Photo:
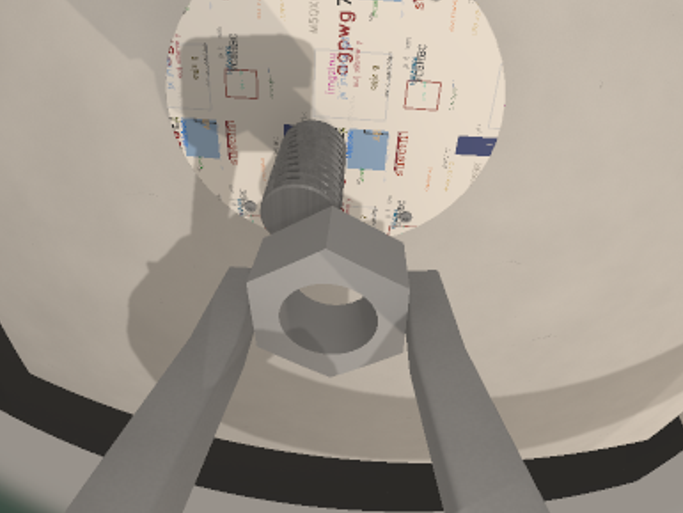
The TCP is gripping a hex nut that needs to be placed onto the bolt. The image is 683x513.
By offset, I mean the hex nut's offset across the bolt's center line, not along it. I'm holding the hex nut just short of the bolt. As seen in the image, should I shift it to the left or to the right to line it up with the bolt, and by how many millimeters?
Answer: To the left, 11.7 mm
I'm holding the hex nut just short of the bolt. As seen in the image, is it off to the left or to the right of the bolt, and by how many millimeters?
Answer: To the right, 11.7 mm
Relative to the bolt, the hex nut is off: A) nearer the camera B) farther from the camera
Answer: B
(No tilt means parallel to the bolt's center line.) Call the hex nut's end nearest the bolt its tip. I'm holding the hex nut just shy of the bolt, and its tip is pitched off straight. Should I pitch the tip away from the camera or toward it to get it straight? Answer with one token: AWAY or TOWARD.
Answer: TOWARD
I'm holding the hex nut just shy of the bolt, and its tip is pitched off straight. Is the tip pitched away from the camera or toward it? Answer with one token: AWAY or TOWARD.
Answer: AWAY
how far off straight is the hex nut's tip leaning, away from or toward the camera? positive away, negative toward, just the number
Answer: +9°
